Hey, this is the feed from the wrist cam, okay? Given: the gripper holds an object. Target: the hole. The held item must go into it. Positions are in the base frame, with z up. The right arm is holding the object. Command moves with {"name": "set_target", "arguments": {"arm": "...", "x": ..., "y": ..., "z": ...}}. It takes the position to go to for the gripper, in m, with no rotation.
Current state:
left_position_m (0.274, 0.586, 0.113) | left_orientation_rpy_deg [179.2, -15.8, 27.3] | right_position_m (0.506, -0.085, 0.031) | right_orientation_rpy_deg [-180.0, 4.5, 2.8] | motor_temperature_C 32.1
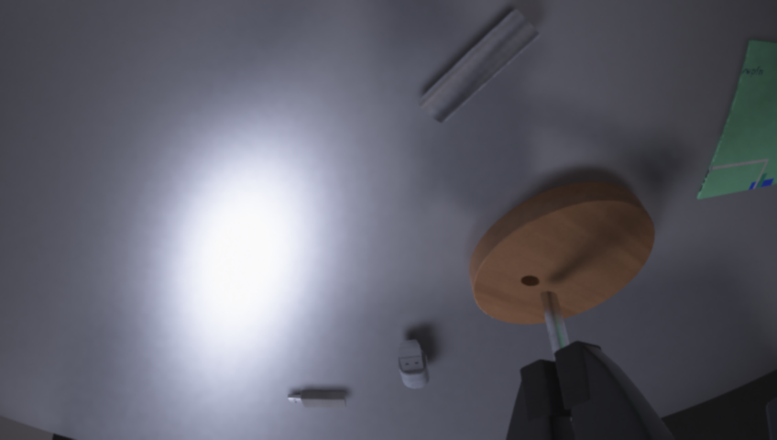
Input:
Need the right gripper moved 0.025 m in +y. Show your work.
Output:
Now at (0.506, -0.085, 0.031)
Move by (0.000, 0.025, 0.000)
x: 0.506 + 0.000 = 0.506
y: -0.085 + 0.025 = -0.060
z: 0.031 + 0.000 = 0.031
Answer: {"name": "set_target", "arguments": {"arm": "right", "x": 0.506, "y": -0.060, "z": 0.031}}
